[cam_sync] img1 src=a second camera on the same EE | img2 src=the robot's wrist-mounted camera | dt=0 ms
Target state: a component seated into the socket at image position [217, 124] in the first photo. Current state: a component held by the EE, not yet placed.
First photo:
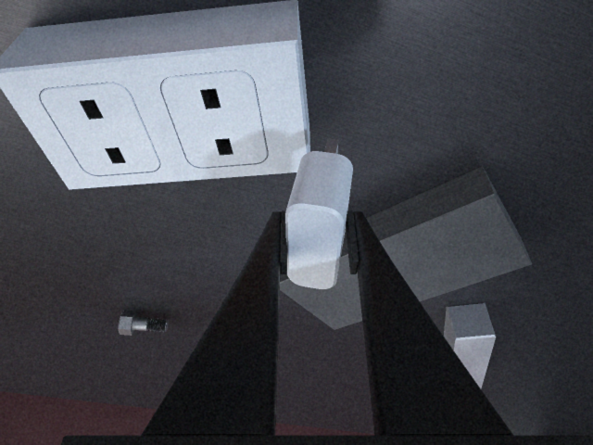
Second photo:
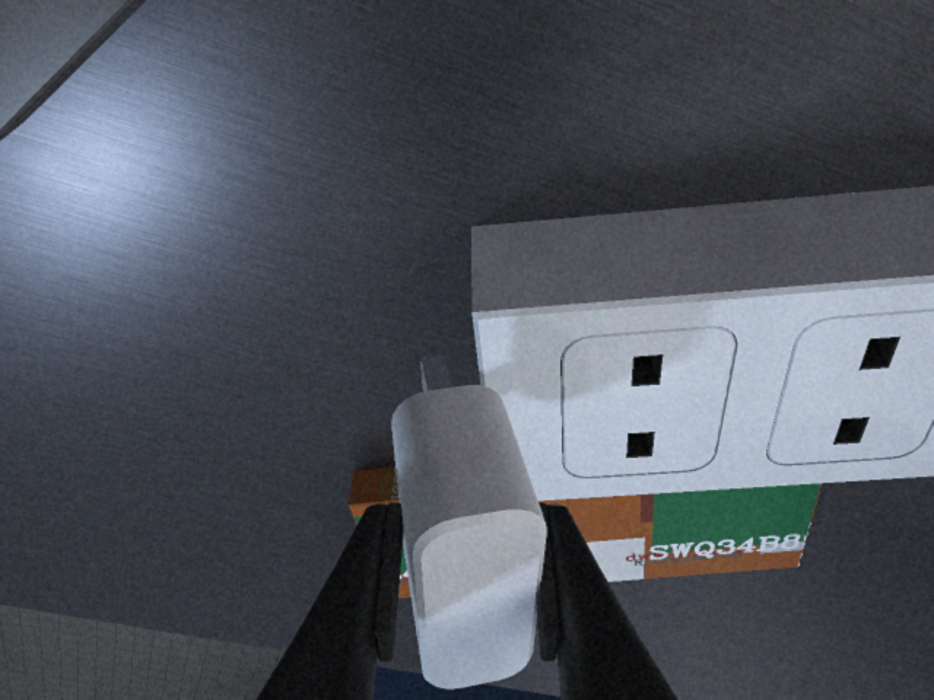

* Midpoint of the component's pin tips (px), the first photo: [331, 167]
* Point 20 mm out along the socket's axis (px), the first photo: [211, 158]
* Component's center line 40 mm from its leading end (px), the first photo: [313, 250]
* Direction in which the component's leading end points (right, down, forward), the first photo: [0.20, -0.74, 0.64]
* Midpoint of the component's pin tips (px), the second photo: [434, 414]
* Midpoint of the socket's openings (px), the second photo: [643, 409]
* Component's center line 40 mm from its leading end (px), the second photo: [479, 608]
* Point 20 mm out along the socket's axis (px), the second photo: [664, 485]
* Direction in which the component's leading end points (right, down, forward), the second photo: [-0.20, -0.62, 0.76]
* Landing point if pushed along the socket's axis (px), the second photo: [436, 370]
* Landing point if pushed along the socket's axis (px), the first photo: [329, 147]
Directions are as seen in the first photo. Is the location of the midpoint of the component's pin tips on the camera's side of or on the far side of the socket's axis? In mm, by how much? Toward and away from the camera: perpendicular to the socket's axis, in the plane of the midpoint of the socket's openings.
Far side, 7.7 mm
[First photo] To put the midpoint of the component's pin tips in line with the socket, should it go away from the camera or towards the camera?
Towards
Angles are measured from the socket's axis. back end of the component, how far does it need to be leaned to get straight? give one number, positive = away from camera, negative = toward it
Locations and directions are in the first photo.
-2°
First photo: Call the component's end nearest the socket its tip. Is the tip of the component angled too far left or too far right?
Too far right
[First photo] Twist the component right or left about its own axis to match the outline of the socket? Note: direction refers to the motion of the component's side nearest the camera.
Left
